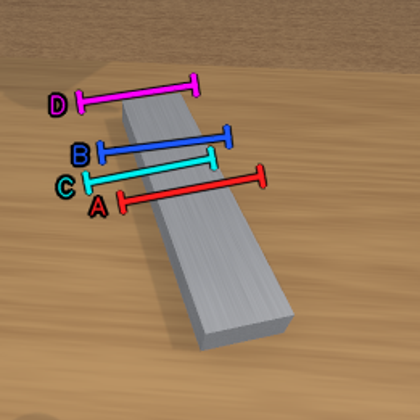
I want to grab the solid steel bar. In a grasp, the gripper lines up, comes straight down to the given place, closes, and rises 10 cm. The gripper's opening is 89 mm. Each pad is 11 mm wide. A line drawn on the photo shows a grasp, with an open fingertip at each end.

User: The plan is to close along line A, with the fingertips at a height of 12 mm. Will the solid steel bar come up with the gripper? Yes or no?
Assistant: Yes
